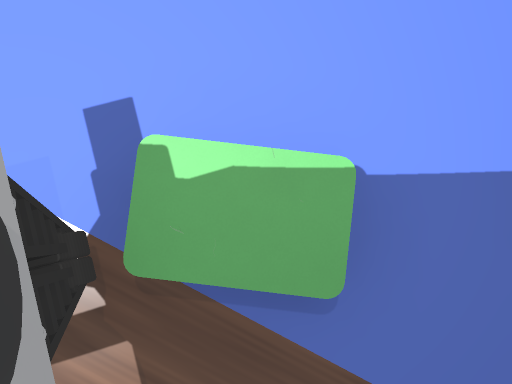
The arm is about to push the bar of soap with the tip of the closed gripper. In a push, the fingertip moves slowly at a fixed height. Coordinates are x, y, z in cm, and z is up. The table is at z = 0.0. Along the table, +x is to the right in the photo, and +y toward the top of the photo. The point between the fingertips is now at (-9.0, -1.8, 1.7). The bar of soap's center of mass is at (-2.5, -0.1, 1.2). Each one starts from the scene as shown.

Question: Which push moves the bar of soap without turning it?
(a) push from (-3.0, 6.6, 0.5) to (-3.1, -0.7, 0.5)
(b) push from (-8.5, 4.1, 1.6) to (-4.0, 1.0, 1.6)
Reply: (b)

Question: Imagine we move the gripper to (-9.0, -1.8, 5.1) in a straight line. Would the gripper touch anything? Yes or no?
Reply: No

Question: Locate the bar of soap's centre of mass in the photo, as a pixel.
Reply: (241, 216)
